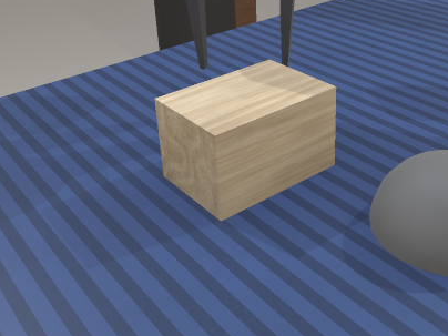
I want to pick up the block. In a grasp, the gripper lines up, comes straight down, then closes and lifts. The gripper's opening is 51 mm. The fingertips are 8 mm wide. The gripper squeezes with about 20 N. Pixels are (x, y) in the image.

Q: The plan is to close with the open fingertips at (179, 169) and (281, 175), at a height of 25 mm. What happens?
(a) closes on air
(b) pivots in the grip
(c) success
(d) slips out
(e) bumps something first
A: d
